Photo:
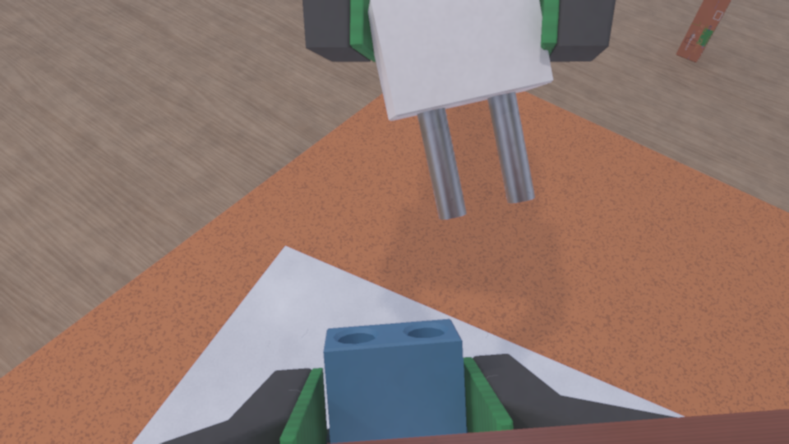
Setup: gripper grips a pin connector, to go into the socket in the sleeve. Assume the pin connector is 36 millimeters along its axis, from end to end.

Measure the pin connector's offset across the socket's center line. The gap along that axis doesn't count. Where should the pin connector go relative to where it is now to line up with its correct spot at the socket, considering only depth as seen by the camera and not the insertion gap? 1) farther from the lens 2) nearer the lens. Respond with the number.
2

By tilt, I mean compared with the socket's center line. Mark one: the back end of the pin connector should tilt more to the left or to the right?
right

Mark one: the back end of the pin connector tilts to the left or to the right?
left

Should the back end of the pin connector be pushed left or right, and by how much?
Right, 9.2°

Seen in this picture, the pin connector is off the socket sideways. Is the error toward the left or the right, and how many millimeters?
Toward the right, 17.4 mm
